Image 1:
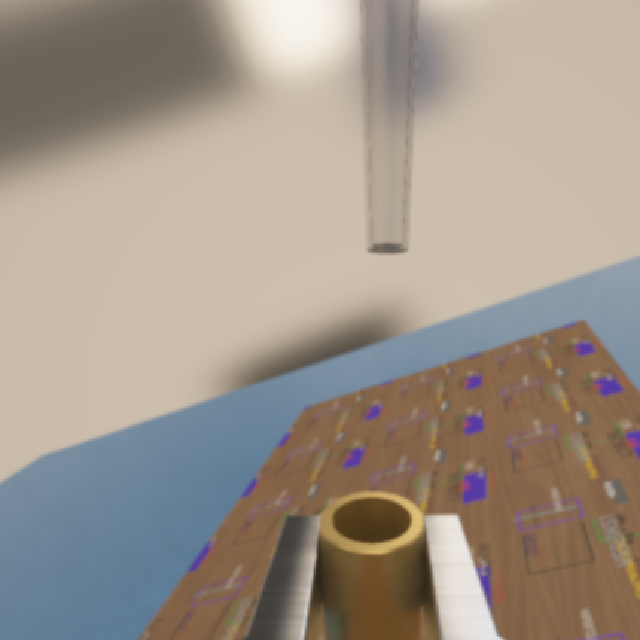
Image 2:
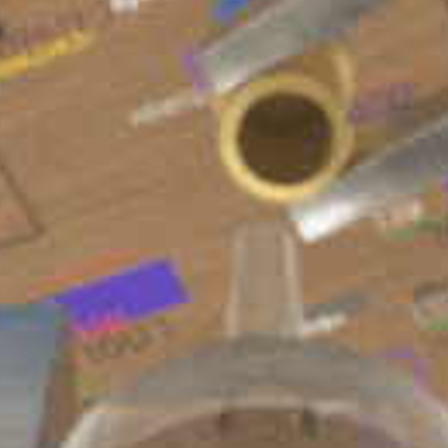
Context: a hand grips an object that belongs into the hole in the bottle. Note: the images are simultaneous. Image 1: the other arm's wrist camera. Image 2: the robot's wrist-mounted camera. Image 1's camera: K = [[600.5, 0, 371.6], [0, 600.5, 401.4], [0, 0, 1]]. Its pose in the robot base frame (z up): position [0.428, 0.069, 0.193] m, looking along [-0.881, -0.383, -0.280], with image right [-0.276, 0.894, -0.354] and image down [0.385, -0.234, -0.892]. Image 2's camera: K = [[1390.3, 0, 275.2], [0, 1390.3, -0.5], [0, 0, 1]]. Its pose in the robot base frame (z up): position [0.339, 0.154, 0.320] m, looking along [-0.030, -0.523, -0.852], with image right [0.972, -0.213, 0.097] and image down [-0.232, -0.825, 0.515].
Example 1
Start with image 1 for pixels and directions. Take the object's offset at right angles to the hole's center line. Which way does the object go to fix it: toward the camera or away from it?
Toward the camera, 2 mm.

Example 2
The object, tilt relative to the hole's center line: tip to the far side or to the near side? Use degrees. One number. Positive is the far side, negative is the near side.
0
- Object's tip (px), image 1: (387, 250)
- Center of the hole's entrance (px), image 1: (372, 518)
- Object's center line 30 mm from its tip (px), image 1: (388, 49)
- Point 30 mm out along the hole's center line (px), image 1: (371, 382)
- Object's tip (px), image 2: (265, 247)
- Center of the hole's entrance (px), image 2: (285, 139)
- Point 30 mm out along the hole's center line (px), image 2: (288, 197)
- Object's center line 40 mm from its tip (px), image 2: (266, 392)
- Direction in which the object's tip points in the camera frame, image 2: [-0.01, -0.18, 0.98]
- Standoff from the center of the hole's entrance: 54 mm
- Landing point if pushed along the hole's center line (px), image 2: (263, 132)
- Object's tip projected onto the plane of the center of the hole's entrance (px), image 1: (385, 512)
